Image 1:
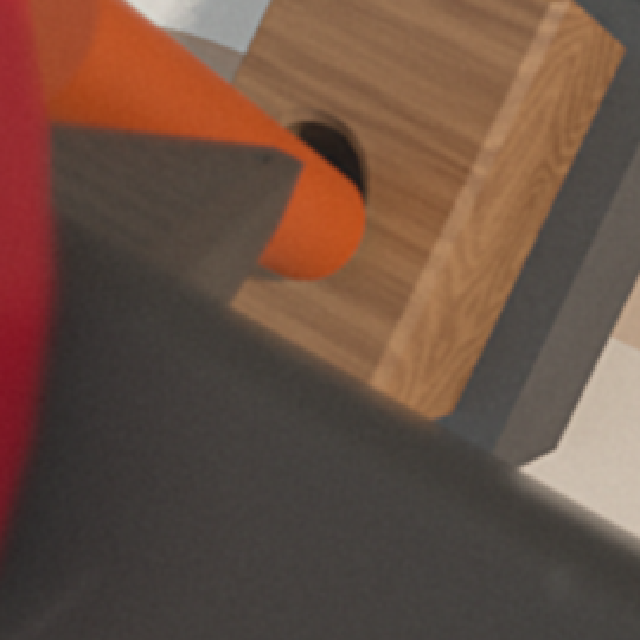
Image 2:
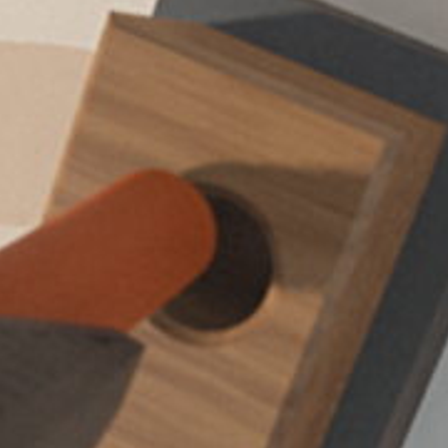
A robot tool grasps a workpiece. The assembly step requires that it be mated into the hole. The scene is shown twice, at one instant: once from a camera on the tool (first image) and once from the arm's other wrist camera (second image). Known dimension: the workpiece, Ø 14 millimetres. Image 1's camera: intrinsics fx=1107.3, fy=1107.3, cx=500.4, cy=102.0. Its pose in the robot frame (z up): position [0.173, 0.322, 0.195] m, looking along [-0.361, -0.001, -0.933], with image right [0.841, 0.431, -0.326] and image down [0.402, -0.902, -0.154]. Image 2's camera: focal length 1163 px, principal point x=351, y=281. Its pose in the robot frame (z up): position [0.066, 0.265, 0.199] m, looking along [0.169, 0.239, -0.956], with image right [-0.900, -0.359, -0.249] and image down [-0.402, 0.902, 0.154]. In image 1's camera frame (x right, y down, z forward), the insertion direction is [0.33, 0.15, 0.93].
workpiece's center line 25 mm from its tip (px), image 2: x=42, y=309

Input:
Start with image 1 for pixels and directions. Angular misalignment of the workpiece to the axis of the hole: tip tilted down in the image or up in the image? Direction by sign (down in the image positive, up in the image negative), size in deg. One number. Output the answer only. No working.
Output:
12

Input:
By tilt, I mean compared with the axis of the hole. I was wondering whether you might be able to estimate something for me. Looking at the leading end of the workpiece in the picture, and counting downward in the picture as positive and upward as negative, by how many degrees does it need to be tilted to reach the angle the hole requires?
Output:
-12°
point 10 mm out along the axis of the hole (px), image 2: x=167, y=279

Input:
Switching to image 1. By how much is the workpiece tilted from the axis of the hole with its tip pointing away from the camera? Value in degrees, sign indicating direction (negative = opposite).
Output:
3
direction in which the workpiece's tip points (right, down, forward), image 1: [0.24, 0.36, 0.90]
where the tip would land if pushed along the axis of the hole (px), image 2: x=169, y=224
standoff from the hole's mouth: 2.8 mm
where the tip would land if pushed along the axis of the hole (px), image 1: x=321, y=225
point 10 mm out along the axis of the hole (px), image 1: x=255, y=177

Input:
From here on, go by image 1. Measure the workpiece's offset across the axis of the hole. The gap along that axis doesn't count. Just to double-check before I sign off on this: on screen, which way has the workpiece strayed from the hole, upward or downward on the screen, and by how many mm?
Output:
Downward, 4.6 mm

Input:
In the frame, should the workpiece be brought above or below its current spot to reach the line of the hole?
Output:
Above
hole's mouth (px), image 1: x=297, y=184
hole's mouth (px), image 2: x=202, y=266
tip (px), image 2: x=160, y=227
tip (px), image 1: x=310, y=224

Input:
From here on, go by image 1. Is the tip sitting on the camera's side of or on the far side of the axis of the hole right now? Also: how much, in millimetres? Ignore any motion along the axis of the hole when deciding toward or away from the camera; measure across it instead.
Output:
camera's side, 4.2 mm

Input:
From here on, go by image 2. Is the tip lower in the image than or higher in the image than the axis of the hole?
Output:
higher
